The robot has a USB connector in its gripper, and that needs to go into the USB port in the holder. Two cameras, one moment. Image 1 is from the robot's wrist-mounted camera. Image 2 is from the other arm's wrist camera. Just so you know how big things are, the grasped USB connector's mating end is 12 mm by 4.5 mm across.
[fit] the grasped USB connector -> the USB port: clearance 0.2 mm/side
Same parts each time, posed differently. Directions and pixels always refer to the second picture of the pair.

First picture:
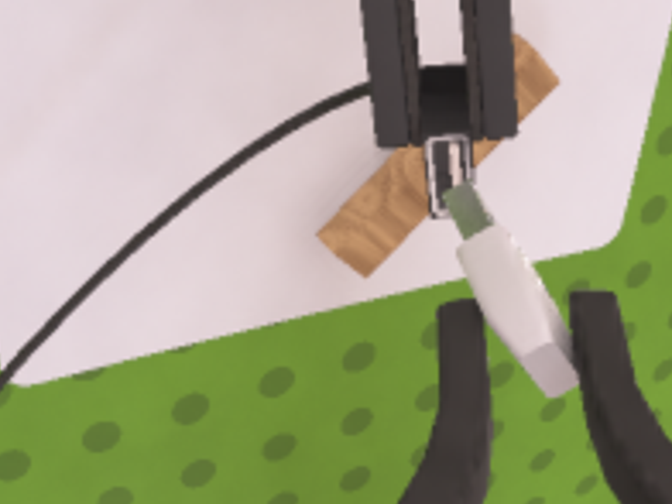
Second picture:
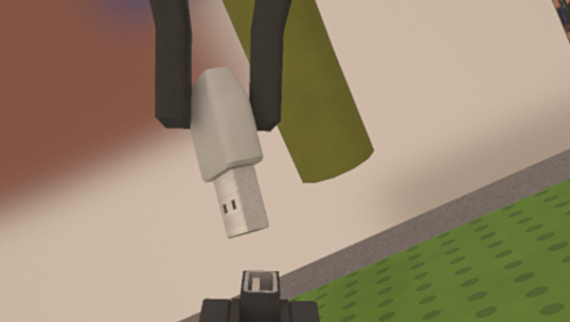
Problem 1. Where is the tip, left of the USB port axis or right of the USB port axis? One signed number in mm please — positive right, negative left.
-2.7
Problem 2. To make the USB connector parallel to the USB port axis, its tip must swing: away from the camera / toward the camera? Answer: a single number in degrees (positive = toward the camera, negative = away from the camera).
-13
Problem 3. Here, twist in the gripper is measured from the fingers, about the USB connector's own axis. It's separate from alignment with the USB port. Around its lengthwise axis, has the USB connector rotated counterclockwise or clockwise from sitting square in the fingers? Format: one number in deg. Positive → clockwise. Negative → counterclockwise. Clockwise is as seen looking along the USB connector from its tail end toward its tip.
-21
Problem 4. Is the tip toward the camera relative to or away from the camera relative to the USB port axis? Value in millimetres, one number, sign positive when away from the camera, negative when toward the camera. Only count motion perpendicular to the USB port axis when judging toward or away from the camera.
0.2
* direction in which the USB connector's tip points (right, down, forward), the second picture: [0.25, 0.97, -0.02]

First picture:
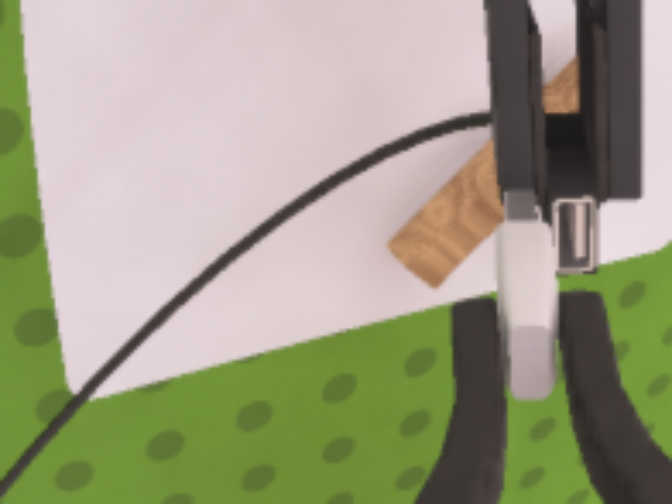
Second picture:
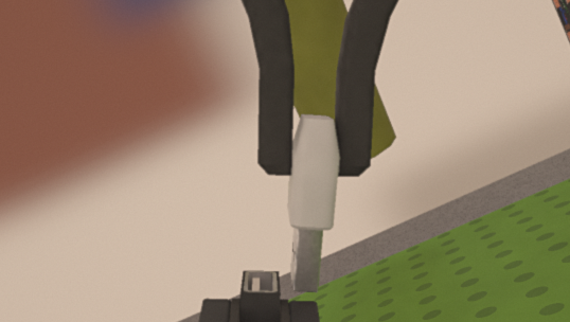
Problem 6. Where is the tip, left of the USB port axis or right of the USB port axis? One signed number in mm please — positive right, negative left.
8.1
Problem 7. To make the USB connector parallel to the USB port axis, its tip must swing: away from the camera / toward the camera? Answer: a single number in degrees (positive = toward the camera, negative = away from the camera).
1
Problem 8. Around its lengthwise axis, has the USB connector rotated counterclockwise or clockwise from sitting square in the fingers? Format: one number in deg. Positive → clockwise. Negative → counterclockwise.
0
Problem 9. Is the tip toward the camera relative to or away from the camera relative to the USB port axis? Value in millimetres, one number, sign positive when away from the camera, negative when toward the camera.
-3.4
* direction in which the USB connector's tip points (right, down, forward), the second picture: [-0.07, 0.97, 0.23]

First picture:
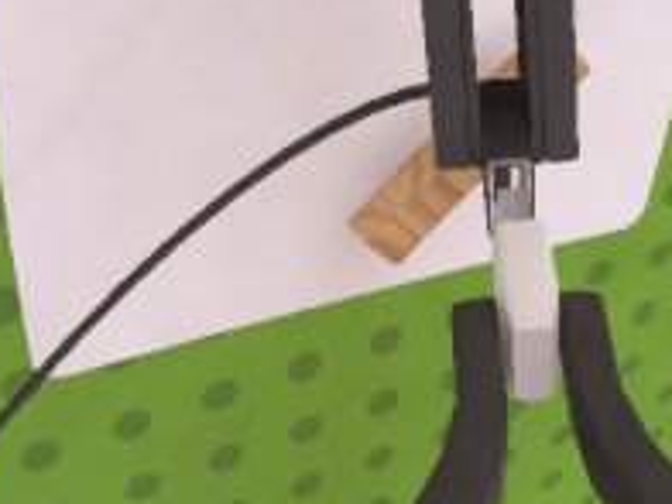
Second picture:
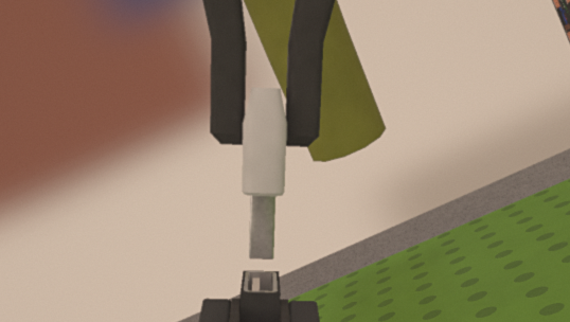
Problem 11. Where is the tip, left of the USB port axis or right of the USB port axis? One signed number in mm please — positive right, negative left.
0.0
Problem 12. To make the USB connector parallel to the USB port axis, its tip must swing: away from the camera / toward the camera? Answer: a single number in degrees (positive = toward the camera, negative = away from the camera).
0
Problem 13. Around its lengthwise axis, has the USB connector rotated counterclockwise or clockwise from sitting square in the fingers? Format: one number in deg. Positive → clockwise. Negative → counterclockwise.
0
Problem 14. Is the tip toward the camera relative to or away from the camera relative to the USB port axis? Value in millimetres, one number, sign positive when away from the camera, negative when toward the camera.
0.0
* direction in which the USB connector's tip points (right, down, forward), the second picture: [-0.03, 0.98, 0.20]

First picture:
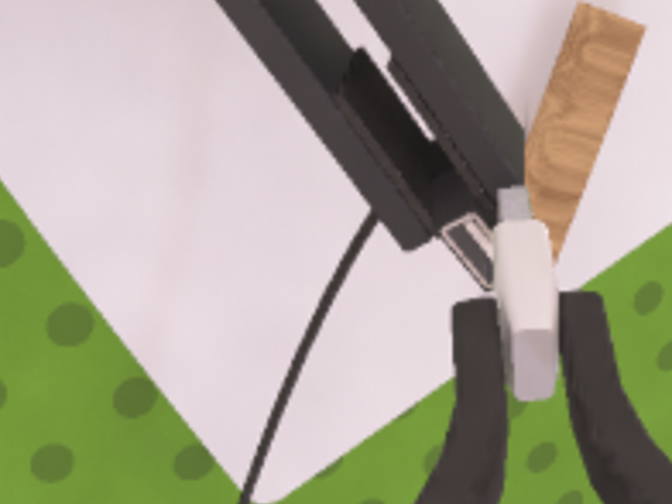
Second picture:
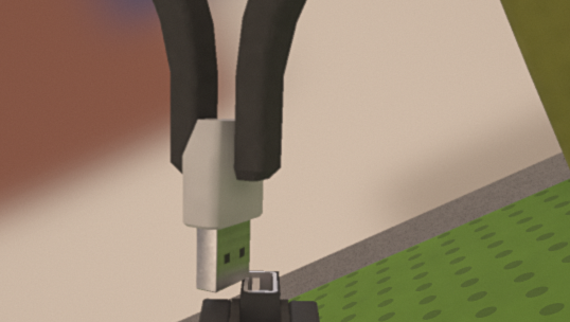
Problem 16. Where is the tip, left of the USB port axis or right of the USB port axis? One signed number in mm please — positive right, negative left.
-7.0
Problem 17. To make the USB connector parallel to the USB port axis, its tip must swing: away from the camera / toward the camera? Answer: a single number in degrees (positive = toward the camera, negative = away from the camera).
0
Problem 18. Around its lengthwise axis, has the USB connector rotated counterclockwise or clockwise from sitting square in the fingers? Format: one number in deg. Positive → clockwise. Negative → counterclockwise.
0
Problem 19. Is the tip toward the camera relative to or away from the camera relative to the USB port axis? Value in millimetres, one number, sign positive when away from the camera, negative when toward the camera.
-2.1
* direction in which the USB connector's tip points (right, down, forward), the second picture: [-0.03, 0.98, 0.20]

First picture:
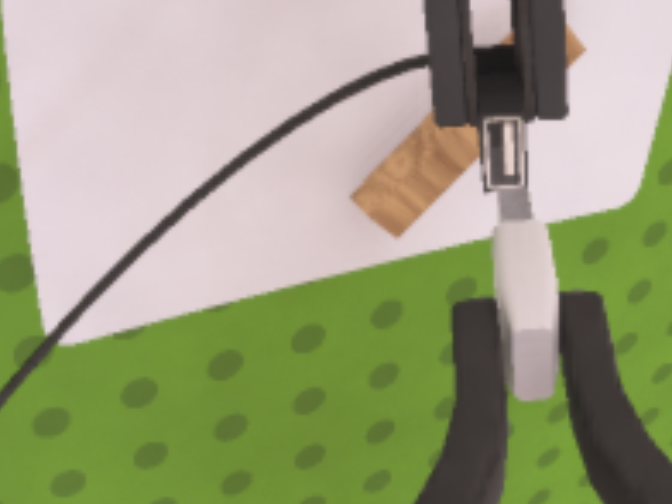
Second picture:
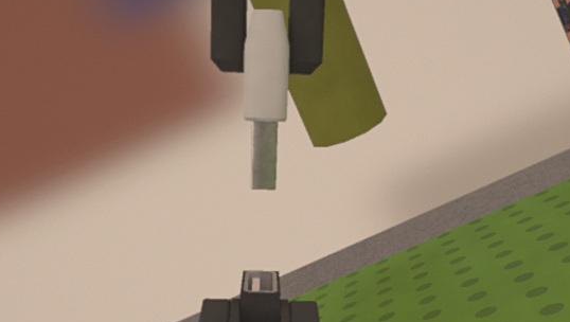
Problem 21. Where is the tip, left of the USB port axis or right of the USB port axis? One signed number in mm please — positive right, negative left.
0.0
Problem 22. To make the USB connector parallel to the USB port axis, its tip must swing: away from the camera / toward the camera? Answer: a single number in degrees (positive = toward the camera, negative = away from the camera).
0
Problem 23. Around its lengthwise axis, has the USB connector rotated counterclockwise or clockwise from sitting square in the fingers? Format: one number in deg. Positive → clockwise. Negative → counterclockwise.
0
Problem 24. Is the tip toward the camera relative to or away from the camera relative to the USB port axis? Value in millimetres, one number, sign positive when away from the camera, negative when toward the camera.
-0.1
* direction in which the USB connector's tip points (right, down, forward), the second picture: [-0.03, 0.98, 0.20]
